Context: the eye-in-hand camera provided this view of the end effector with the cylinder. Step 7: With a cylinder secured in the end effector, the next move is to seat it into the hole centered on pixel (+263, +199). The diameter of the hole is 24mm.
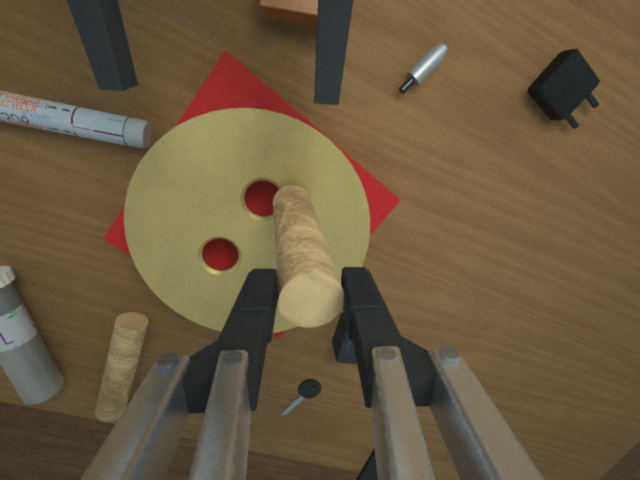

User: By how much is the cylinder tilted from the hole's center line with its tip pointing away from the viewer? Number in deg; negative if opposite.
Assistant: -4.0
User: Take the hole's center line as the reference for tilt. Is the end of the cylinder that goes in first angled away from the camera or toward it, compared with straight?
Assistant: toward
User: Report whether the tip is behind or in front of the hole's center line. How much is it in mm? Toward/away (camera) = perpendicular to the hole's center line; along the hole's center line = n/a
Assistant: behind, 0.2 mm
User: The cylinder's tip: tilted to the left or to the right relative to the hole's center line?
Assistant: left
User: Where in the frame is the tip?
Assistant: (292, 202)
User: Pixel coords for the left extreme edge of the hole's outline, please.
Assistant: (243, 199)
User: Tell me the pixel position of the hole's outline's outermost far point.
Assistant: (263, 217)
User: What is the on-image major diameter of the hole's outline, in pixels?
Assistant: 39 px
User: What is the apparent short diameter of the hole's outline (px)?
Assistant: 36 px
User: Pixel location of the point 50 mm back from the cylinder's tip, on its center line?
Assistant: (299, 237)
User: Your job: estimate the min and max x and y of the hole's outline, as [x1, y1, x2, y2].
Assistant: [243, 181, 282, 217]
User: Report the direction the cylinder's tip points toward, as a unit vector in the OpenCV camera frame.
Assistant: [-0.14, -0.44, 0.89]
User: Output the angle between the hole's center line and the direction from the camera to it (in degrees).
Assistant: 15.5°
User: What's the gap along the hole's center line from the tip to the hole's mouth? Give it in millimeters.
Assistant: 5.1 mm
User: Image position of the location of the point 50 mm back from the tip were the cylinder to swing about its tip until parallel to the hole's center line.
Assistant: (296, 231)
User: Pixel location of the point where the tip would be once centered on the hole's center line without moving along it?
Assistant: (262, 202)
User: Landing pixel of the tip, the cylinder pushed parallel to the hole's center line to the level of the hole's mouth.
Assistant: (291, 200)
